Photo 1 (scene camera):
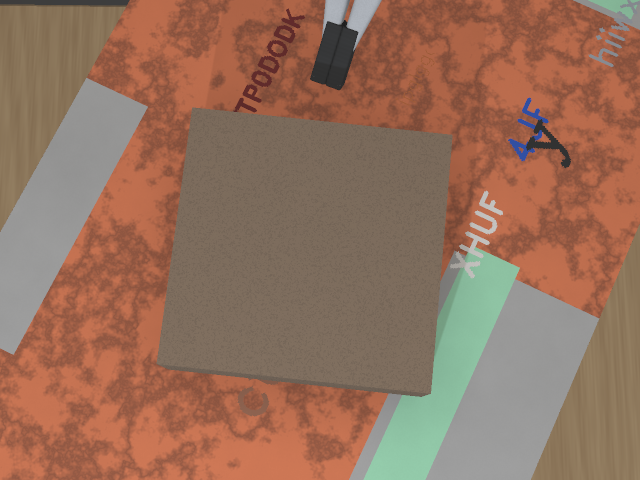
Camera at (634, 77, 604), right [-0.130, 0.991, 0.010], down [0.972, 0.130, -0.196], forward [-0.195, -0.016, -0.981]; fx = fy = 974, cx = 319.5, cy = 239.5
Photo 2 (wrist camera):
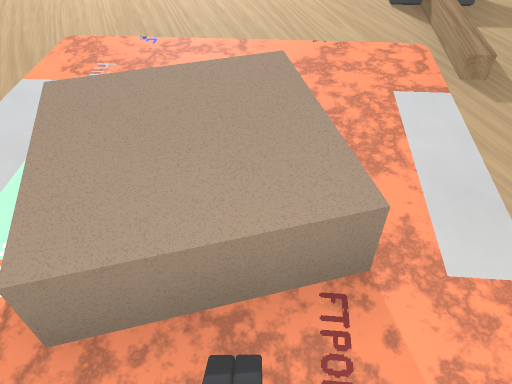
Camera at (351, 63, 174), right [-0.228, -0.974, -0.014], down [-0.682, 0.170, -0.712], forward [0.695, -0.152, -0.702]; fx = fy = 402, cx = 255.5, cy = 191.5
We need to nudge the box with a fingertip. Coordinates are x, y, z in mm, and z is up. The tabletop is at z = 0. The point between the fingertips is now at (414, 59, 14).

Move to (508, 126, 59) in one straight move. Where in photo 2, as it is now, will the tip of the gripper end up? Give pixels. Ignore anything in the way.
(43, 159)

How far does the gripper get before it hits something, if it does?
About 40 mm

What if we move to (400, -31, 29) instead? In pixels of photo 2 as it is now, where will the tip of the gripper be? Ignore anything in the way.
(478, 338)

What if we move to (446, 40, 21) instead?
(263, 283)
